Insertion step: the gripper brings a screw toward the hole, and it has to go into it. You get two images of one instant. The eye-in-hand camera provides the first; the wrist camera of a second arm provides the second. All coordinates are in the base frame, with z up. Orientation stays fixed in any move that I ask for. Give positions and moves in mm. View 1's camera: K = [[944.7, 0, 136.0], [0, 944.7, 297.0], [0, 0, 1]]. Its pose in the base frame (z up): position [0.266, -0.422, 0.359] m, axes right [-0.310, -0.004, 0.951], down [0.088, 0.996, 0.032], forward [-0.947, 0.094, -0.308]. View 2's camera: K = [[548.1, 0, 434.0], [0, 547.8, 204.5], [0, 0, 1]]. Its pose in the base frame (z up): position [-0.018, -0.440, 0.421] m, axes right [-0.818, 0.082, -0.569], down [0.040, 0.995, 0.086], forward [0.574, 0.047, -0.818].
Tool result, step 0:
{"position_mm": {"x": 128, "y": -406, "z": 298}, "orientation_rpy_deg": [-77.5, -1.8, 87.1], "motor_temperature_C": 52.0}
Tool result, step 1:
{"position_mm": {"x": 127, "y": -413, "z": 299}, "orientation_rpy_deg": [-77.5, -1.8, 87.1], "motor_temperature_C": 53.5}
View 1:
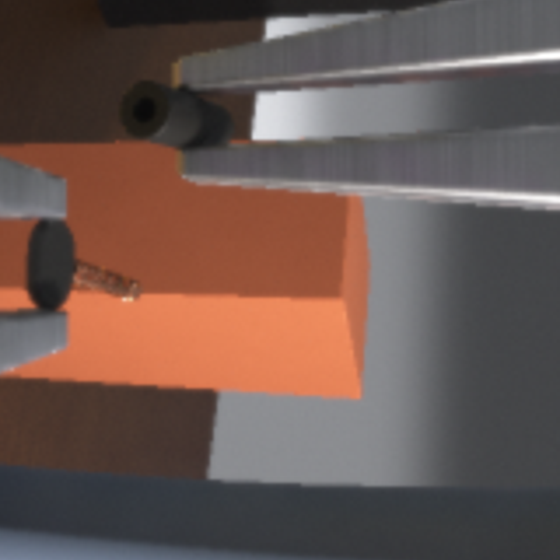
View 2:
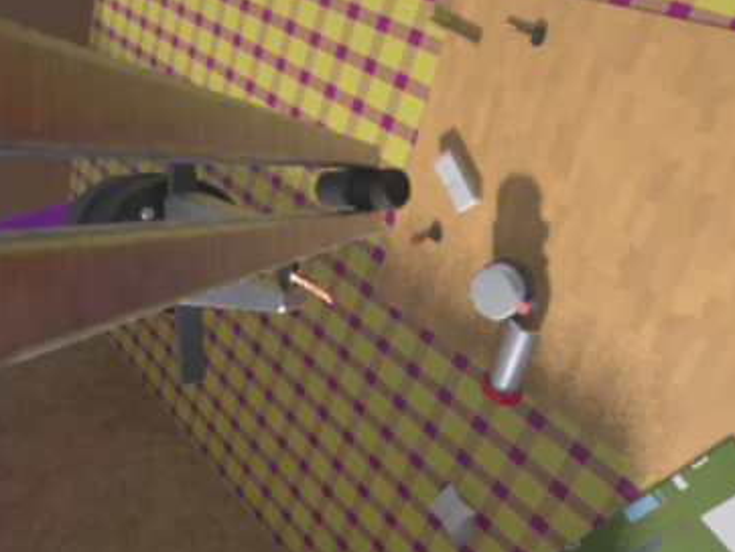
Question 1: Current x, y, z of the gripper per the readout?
{"x": 127, "y": -413, "z": 299}

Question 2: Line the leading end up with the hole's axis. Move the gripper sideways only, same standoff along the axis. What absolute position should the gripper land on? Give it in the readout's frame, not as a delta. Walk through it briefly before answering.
Now at {"x": 127, "y": -413, "z": 299}
Move by {"x": -1, "y": -33, "z": 1}
x: 127 - 1 = 126
y: -413 - 33 = -446
z: 299 + 1 = 300
Final answer: {"x": 126, "y": -446, "z": 300}

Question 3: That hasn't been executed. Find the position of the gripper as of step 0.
{"x": 128, "y": -406, "z": 298}

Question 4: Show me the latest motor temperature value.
53.5 C
